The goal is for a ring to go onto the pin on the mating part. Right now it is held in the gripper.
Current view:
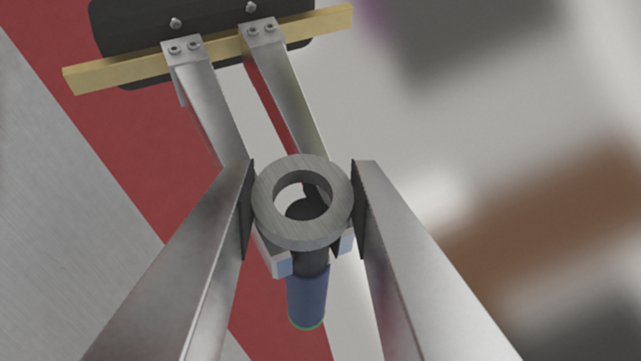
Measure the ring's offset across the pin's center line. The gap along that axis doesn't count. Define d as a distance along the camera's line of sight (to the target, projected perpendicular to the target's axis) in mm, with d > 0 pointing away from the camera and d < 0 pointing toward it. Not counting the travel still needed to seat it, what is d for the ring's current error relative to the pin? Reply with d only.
2.3
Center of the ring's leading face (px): (302,206)
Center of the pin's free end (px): (308,217)
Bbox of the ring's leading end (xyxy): [253, 167, 351, 251]
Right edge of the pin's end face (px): (332,218)
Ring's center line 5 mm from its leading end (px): (302,198)
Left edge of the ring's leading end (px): (253,206)
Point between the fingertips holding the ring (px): (302,183)
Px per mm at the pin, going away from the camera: 2.7
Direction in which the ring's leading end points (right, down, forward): [-0.03, 0.56, 0.83]
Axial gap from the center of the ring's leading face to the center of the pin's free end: 3.0 mm
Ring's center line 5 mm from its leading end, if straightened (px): (302,198)
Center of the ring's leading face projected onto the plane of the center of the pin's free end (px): (302,211)
